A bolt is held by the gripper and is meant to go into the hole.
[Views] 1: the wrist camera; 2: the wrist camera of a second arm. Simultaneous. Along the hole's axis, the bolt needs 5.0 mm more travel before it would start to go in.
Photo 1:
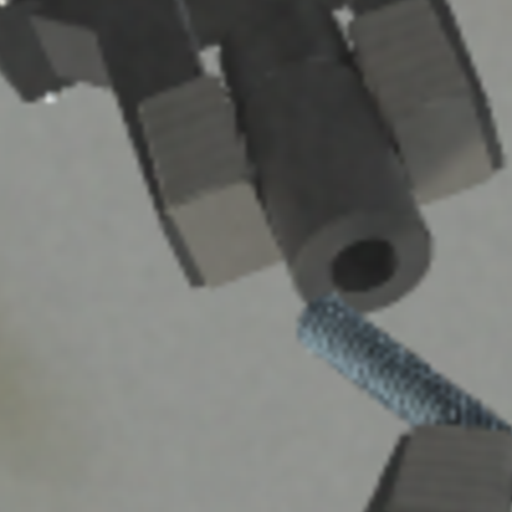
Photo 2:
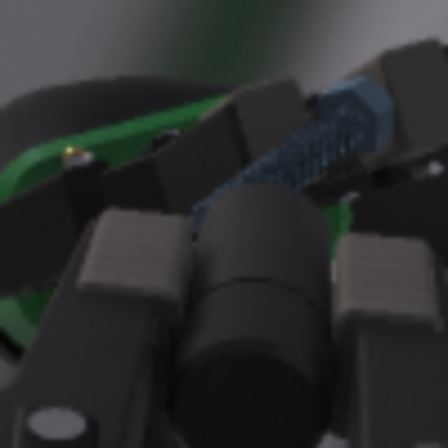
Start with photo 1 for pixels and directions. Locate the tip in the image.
(316, 317)
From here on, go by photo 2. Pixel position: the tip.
(211, 225)
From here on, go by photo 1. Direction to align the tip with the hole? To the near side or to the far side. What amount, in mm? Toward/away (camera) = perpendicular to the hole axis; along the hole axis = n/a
Far side, 0.7 mm
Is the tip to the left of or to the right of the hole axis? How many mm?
Left, 6.5 mm
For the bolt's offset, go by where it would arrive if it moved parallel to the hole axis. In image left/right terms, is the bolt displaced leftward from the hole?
Yes
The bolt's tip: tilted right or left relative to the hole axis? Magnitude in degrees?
Left, 27.5 degrees
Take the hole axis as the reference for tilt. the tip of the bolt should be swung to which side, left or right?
right
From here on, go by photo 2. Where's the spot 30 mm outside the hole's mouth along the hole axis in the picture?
(274, 147)
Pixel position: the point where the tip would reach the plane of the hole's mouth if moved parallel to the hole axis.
(207, 243)
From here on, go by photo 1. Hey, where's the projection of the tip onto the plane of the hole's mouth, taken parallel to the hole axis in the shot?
(304, 283)
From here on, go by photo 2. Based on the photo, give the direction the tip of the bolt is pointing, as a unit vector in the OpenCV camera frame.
[-0.46, 0.33, -0.83]
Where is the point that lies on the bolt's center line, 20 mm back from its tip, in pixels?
(294, 162)
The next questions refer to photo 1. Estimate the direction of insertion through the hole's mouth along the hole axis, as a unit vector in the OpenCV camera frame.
[-0.38, -0.67, 0.64]
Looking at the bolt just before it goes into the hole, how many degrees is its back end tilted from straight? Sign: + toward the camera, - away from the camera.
-5.5°
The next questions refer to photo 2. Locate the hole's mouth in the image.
(264, 242)
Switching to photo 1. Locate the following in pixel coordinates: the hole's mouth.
(364, 266)
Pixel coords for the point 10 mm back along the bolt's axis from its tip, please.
(385, 369)
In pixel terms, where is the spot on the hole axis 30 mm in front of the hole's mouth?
(452, 486)
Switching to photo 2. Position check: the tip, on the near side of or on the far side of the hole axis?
Far side
